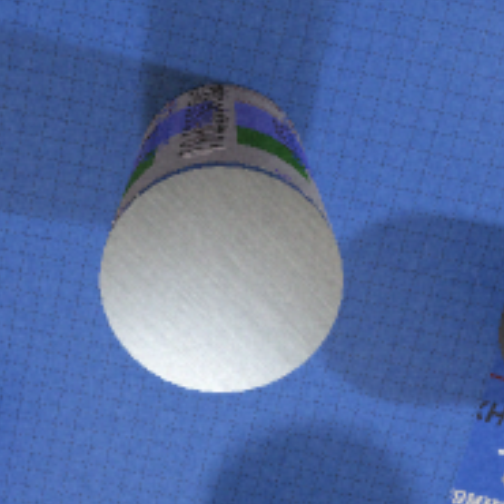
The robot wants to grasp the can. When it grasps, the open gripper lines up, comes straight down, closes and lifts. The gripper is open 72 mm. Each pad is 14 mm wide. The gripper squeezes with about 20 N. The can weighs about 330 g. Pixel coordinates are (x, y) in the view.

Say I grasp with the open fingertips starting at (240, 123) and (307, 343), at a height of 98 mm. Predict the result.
It's held firmly, and lifts cleanly.
